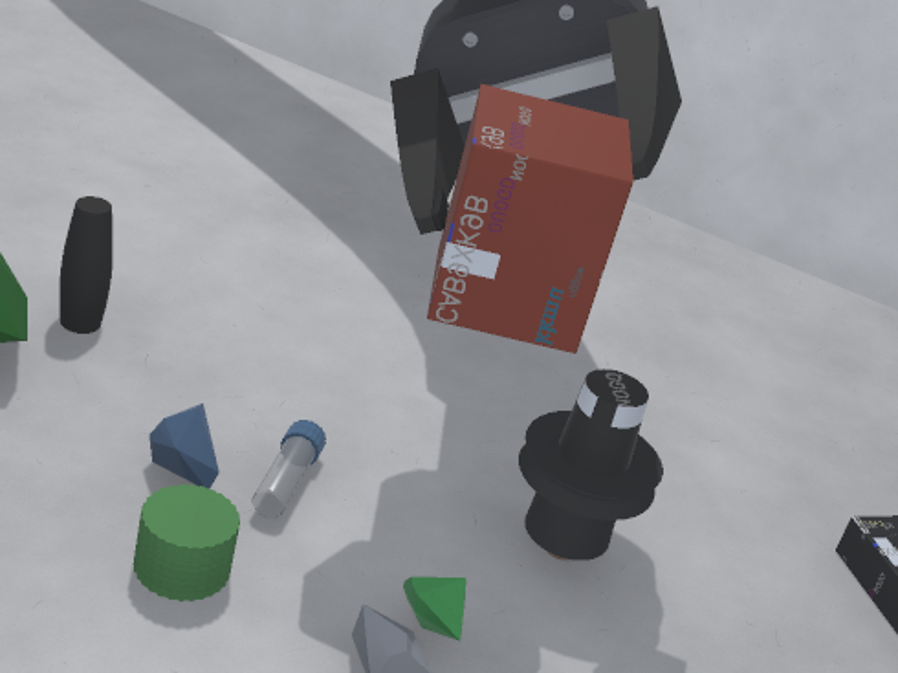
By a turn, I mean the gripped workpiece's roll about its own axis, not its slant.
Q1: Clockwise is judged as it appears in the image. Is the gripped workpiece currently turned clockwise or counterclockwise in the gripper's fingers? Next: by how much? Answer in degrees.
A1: 31° clockwise

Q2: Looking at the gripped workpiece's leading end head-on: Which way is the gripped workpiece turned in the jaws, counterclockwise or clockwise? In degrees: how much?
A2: 31° clockwise

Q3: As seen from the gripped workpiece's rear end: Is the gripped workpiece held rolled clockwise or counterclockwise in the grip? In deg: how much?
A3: 31° counterclockwise

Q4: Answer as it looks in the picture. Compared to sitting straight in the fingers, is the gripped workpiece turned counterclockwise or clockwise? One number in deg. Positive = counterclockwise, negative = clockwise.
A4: -31
